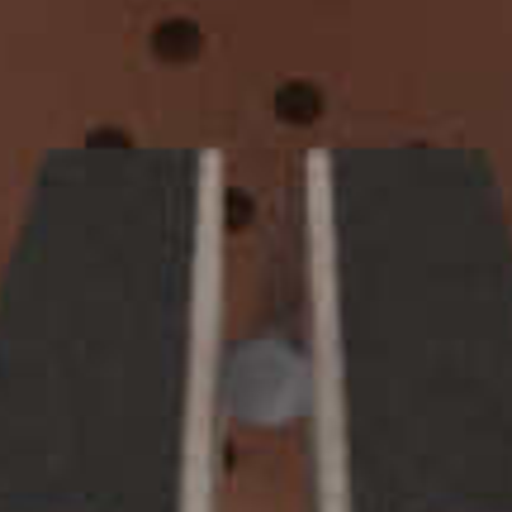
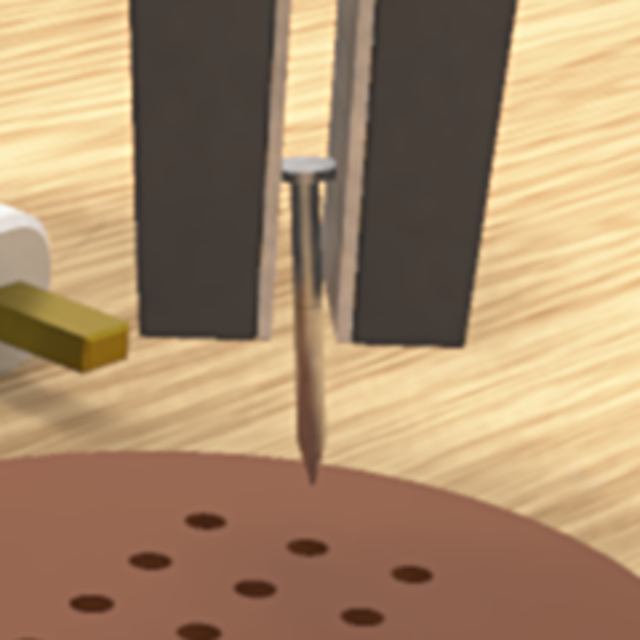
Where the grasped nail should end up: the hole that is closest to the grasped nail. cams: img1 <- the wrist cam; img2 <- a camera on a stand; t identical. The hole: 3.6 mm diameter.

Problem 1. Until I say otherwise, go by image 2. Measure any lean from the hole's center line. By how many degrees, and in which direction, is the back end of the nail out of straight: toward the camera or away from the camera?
4.3°, away from the camera
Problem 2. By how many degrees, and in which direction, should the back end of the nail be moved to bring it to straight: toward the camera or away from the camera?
4.3°, toward the camera
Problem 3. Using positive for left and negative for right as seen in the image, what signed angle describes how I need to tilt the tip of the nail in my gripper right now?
5.0°
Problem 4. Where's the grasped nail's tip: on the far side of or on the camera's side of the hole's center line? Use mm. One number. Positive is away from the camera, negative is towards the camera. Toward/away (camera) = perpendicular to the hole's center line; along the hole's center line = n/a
-2.4
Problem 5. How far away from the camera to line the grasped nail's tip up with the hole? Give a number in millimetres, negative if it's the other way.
+2.4
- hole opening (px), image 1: x=299, y=104
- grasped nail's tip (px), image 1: x=298, y=183
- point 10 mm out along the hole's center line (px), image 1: x=301, y=175
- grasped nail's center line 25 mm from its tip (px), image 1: x=268, y=368
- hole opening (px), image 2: x=307, y=547
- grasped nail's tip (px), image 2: x=312, y=484
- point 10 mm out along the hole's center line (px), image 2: x=314, y=436
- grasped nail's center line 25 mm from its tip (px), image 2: x=304, y=183
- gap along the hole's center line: 6.8 mm
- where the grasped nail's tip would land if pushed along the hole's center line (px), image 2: x=307, y=559
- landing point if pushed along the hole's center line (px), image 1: x=296, y=135
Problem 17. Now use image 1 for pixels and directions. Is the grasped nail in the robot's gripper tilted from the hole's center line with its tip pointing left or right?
right
